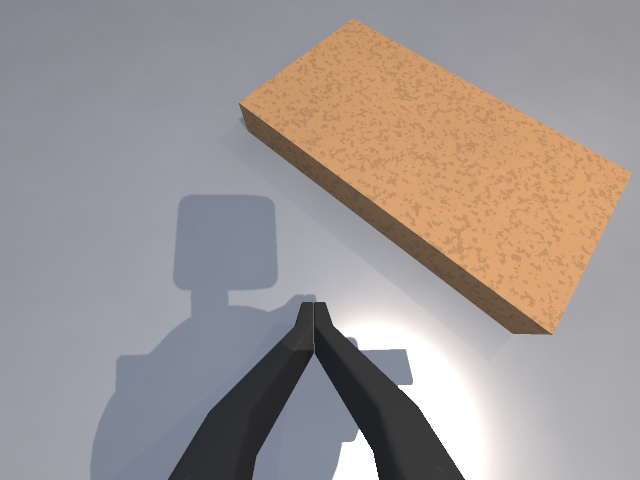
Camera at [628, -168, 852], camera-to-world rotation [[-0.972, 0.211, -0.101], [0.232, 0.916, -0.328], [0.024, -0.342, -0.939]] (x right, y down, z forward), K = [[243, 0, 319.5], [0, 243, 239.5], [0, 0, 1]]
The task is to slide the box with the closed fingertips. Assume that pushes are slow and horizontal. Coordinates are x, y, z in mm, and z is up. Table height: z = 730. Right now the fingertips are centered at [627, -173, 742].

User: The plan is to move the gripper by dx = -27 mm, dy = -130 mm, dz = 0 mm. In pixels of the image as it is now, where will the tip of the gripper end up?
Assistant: [308, 92]

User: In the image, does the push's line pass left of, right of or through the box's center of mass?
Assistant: Left of it

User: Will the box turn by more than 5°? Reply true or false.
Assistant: true
